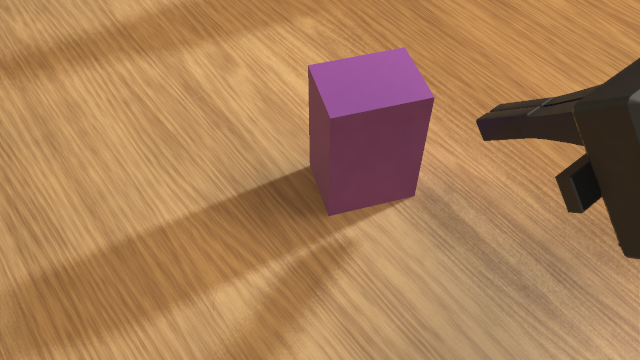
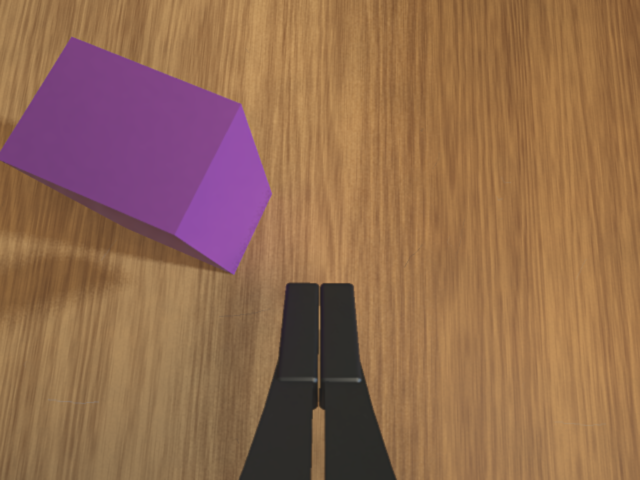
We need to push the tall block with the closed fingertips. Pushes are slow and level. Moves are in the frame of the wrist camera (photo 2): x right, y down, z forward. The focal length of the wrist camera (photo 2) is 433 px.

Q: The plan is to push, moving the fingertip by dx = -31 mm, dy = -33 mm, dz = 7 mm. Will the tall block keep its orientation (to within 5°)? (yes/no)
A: no

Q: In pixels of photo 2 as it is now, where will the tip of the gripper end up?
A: (215, 181)

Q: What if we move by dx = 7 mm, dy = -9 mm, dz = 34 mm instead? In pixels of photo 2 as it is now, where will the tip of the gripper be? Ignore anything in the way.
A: (340, 258)

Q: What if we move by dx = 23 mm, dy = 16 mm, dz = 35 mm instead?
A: (383, 328)

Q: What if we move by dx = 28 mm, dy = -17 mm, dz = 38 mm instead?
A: (395, 235)

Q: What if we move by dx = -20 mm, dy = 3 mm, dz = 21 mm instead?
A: (258, 296)
